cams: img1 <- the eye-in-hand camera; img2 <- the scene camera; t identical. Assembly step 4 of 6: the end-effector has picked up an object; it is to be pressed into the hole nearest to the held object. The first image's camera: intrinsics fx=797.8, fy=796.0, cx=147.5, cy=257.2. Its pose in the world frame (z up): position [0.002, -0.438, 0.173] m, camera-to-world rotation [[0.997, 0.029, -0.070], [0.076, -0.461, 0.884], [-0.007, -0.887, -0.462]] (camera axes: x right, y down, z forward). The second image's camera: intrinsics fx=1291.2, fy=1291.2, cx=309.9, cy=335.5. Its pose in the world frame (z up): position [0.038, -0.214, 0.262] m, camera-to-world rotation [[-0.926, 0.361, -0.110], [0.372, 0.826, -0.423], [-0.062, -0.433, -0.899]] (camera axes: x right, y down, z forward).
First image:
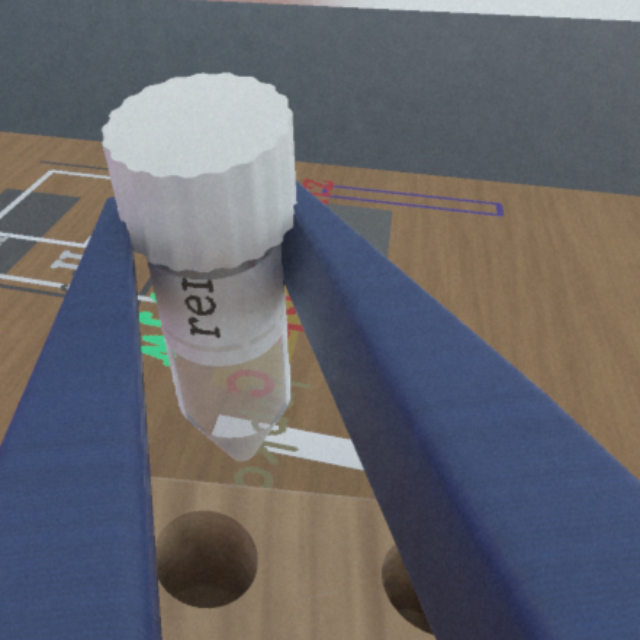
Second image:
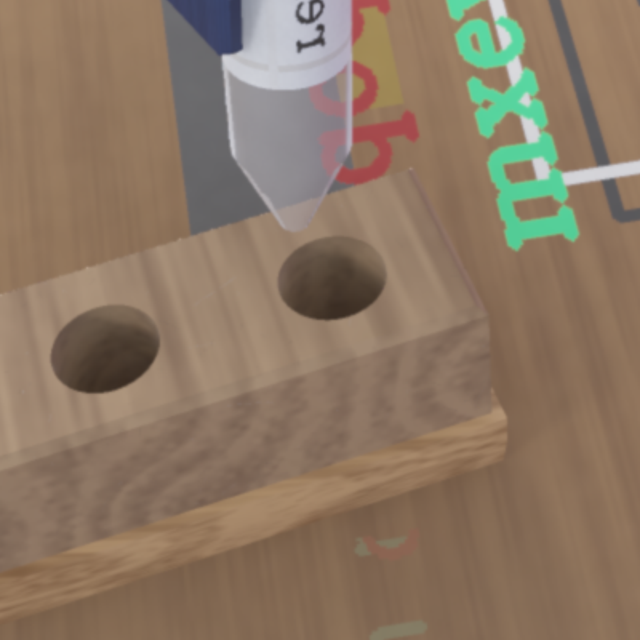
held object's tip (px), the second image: [294, 221]
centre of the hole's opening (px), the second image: [331, 277]
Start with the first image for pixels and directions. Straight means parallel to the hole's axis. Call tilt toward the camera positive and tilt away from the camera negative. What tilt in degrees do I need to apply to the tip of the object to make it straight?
+2°
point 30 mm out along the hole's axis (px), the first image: [206, 467]
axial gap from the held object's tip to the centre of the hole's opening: 25.5 mm
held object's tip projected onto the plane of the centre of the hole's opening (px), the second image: [313, 315]
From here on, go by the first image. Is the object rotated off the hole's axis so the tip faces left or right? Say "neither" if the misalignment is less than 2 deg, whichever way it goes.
right
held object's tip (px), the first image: [241, 450]
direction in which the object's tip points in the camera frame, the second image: [0.03, 0.67, 0.74]
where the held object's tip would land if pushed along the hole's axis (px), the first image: [237, 525]
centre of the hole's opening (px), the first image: [205, 557]
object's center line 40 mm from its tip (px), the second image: [285, 21]
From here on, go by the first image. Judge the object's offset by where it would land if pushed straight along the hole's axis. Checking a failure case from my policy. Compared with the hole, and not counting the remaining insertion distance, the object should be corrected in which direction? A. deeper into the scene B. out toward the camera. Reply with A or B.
B
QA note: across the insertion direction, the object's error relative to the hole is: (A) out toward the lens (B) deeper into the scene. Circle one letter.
B
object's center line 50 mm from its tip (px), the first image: [213, 246]
